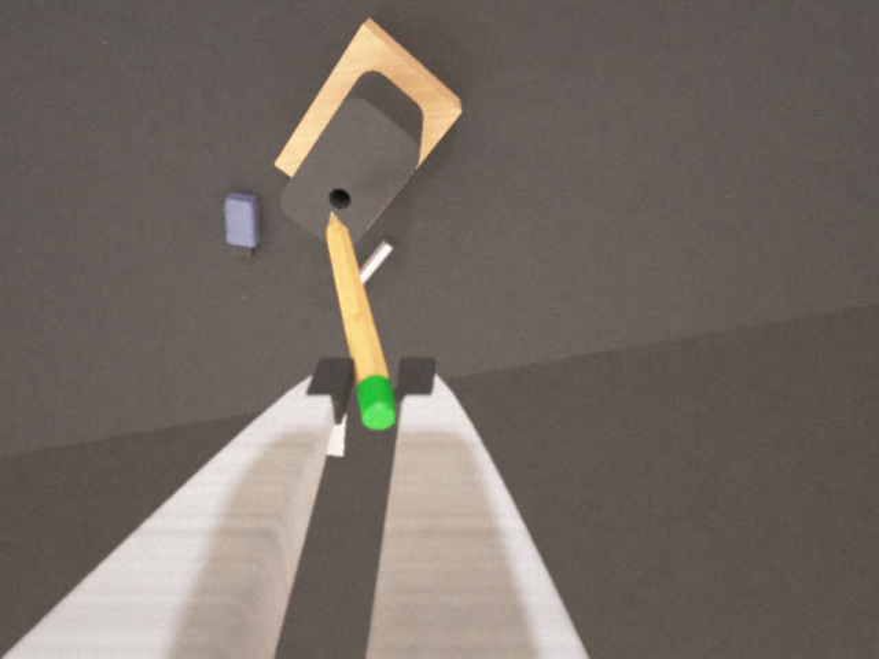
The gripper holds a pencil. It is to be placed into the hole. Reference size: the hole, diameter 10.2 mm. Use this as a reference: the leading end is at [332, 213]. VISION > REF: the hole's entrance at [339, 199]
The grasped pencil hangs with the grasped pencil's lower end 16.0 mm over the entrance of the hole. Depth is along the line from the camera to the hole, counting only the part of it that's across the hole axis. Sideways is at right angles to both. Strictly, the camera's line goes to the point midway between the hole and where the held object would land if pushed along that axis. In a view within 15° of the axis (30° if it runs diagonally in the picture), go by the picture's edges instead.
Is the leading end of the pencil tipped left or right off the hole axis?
Left
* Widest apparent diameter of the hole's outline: 23 px
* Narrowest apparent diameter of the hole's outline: 20 px
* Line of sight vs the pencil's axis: 23°
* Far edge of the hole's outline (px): [336, 208]
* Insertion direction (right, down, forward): [0.00, -0.59, 0.80]
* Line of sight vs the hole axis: 24°
